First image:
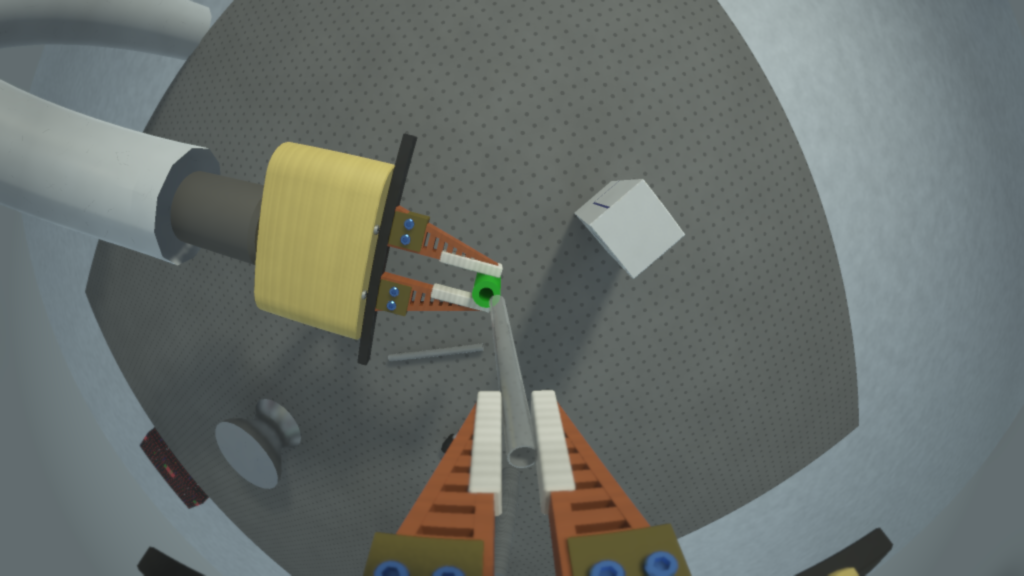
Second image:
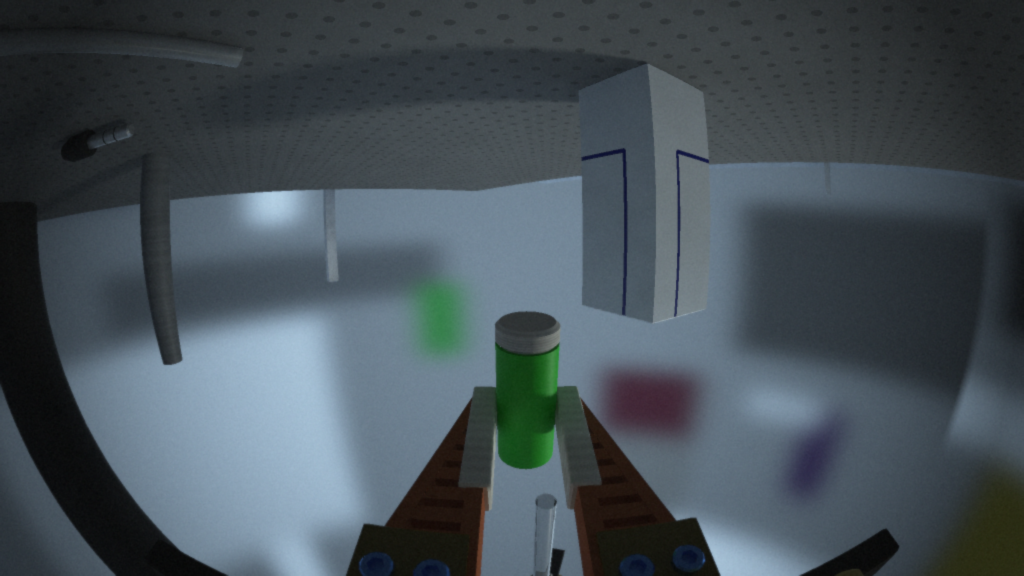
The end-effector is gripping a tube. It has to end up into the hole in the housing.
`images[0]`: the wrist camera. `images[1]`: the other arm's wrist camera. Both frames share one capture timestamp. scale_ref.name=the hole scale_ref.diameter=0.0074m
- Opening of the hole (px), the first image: [486, 294]
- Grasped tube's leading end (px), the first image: [497, 302]
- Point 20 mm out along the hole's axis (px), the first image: [484, 309]
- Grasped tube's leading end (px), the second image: [546, 501]
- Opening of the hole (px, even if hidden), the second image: [525, 450]
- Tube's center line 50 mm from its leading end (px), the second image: [541, 570]
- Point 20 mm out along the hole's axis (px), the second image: [524, 500]
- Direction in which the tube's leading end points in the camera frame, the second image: [-0.02, -0.94, -0.34]
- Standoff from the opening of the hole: 0.0251 m
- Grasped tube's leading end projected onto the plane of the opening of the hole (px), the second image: [550, 440]
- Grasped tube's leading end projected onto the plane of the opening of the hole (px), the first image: [497, 284]
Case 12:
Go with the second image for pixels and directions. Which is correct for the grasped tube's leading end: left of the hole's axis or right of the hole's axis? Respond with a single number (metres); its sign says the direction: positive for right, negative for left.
0.0065
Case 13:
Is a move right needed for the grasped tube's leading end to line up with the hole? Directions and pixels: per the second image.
No
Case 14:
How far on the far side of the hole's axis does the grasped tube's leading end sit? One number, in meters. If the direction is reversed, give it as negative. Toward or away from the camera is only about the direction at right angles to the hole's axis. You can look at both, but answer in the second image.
0.0045
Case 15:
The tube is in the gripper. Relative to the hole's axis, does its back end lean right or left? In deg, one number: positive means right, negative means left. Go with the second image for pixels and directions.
1
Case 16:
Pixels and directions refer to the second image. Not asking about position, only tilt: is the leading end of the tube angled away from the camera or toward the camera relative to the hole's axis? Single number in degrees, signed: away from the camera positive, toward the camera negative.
-4
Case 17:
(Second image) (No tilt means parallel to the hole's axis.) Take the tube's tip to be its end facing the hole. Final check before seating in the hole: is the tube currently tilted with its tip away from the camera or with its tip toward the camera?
It is tilted with its tip 4° toward the camera.
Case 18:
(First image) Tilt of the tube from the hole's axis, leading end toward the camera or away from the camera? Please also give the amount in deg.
Away, 1°
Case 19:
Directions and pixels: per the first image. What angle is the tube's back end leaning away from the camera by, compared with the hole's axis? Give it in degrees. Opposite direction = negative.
-1
